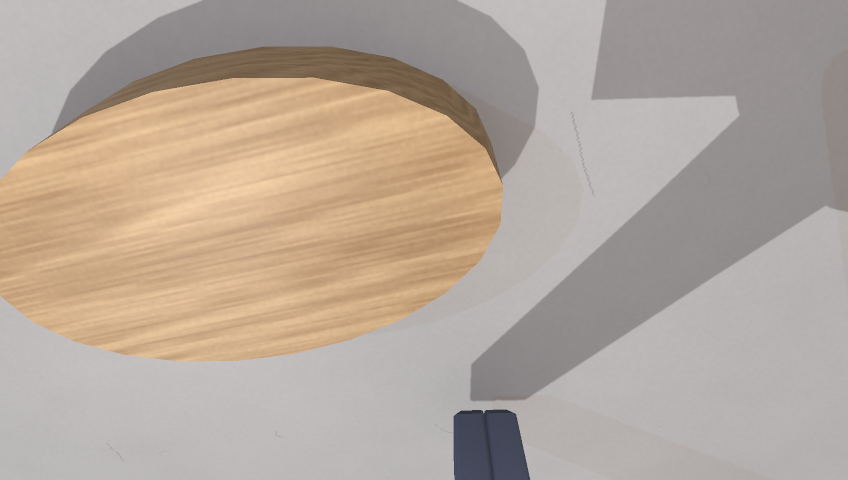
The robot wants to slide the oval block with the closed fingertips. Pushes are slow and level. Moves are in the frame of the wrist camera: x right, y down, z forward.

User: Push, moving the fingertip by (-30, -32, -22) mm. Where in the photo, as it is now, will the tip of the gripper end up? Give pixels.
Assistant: (309, 272)

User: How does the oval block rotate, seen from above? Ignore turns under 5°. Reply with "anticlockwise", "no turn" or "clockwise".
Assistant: no turn
